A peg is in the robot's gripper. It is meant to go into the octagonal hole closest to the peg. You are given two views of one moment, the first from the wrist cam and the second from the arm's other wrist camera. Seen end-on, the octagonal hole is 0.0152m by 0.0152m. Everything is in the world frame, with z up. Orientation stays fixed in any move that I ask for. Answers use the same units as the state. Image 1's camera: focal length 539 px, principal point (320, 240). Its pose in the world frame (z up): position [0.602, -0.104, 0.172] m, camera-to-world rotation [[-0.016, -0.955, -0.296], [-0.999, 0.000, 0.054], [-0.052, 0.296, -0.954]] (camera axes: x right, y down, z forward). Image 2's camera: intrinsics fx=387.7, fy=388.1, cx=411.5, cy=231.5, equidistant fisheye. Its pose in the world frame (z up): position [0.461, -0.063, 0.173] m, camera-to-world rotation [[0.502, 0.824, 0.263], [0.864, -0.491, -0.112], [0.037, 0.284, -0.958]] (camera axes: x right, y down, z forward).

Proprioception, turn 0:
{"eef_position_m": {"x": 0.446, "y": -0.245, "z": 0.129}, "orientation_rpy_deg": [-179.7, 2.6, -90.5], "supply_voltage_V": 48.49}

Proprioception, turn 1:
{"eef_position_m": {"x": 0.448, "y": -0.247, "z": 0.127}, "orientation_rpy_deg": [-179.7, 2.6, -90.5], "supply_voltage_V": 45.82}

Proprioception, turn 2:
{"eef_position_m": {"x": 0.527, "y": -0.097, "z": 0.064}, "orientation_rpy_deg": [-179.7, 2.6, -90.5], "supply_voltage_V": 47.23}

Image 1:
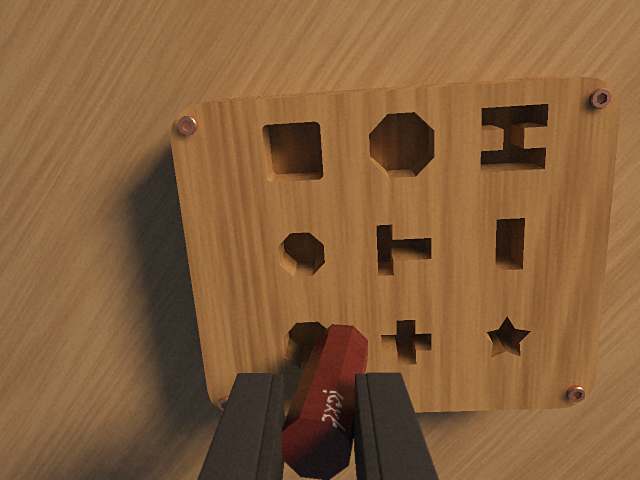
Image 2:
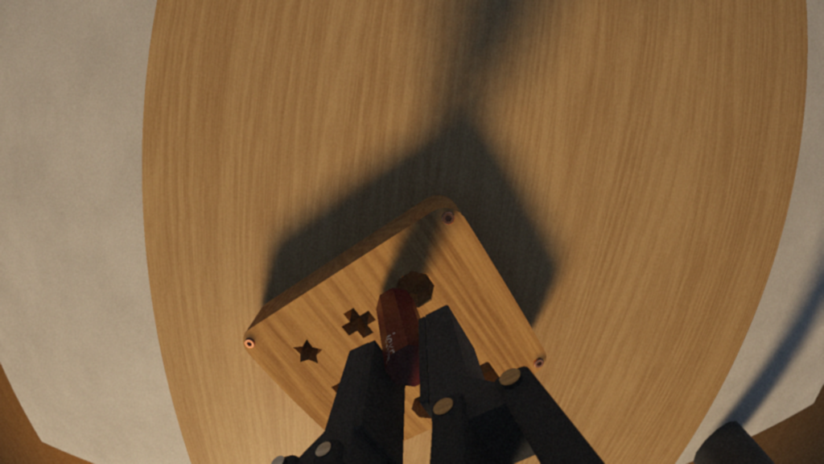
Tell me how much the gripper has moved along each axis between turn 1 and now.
{"x": 0.079, "y": 0.150, "z": -0.063}

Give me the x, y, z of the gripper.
{"x": 0.527, "y": -0.097, "z": 0.064}
